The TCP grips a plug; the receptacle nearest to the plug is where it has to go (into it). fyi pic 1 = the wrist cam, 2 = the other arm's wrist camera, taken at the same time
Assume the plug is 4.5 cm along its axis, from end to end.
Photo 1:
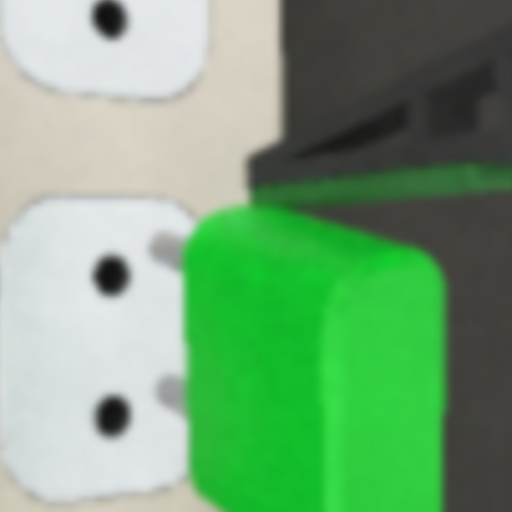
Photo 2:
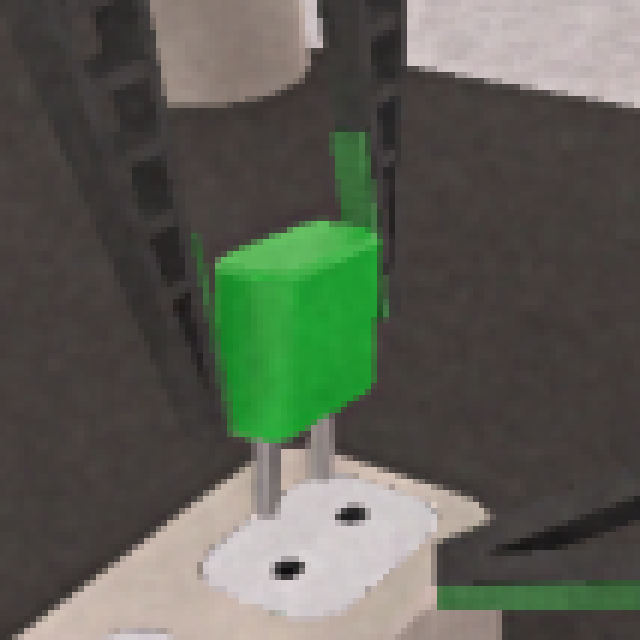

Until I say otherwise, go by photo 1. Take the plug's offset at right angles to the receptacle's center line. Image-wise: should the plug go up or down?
Down
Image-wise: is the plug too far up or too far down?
Too far up
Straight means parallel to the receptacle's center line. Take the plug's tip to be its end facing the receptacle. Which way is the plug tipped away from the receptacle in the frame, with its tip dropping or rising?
rising
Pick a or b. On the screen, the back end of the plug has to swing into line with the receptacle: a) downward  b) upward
b
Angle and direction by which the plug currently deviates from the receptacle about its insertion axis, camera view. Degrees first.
10° counterclockwise
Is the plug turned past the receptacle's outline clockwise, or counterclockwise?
counterclockwise
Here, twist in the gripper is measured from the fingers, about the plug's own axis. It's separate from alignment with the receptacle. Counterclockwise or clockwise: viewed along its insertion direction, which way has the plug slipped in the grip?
It has slipped counterclockwise in the grip.
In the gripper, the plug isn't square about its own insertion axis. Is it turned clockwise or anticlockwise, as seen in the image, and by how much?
anticlockwise, 10°
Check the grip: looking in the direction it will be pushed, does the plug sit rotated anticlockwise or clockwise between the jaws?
It sits rotated anticlockwise between the jaws.
